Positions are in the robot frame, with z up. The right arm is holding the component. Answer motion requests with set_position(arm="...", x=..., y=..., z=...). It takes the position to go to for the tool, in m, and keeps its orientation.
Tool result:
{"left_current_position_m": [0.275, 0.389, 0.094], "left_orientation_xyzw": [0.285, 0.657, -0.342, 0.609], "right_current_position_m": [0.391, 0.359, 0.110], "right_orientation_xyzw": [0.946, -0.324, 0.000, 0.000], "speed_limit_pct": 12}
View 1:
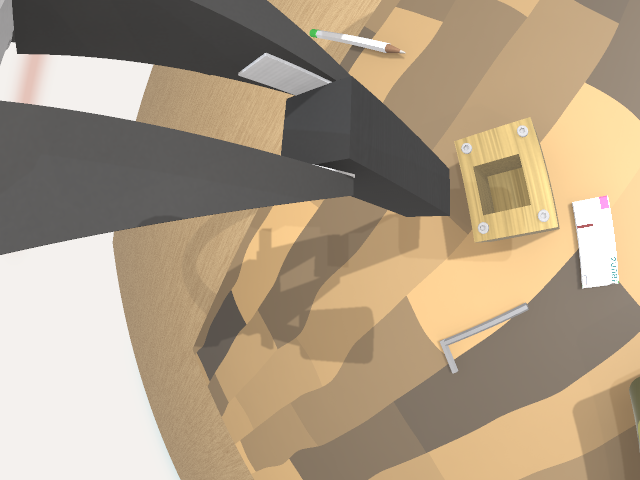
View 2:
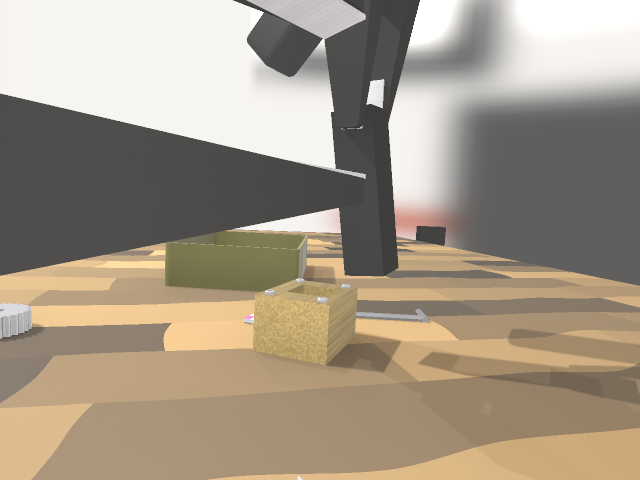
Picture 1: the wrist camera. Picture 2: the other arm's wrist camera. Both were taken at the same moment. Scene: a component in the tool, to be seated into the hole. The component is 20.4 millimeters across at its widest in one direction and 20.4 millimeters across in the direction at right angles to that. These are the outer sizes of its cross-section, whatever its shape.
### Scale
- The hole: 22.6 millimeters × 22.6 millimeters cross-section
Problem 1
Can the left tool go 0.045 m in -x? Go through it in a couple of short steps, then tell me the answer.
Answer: Now at [0.275, 0.389, 0.094]
Move by [-0.045, 0.000, 0.000]
x: 0.275 - 0.045 = 0.230
y: 0.389 + 0.000 = 0.389
z: 0.094 + 0.000 = 0.094
So: set_position(arm="left", x=0.230, y=0.389, z=0.094)
